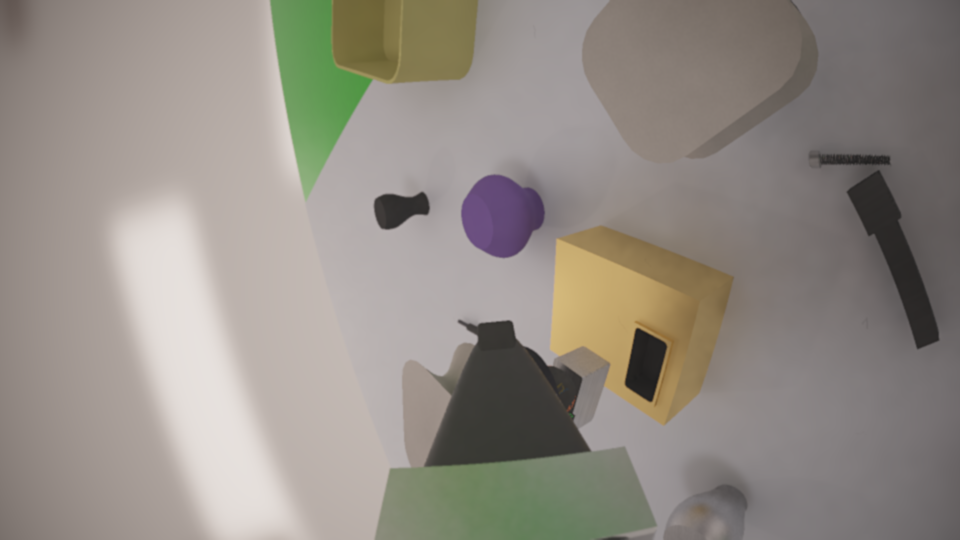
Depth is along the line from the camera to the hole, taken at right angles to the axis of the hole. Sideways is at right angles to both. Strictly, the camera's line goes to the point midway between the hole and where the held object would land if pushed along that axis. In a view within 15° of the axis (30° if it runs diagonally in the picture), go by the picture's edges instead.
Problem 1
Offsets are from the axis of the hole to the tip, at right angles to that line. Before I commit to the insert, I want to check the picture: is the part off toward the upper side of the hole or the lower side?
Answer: It's off toward the upper side in the picture.
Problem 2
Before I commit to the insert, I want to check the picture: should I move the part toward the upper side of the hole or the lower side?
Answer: Move it toward the lower side in the picture.
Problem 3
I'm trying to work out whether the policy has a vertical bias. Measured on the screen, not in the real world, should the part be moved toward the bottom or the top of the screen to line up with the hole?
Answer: Bottom
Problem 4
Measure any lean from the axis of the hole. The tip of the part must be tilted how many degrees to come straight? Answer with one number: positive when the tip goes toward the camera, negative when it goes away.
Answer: +6.0°
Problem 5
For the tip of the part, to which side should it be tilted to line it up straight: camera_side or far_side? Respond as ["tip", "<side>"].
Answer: ["tip", "camera_side"]
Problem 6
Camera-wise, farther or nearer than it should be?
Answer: Farther
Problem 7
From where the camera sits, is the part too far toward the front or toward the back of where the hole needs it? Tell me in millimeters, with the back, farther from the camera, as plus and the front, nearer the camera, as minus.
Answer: +4.4 mm
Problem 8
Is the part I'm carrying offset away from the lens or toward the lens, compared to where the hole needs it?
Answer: It's offset away from the lens.
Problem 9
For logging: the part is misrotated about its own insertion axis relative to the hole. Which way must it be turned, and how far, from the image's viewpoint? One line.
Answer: counterclockwise 2.8 degrees
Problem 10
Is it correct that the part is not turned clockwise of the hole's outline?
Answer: No
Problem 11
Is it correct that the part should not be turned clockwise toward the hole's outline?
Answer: Yes
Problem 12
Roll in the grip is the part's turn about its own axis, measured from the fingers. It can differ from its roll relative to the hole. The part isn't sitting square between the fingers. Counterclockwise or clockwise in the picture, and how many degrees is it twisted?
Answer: Clockwise, 10.4°
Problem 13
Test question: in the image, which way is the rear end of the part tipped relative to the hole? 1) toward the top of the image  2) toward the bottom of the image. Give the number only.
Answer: 1
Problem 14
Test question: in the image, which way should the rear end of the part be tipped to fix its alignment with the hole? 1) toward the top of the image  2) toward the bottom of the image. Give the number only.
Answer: 2
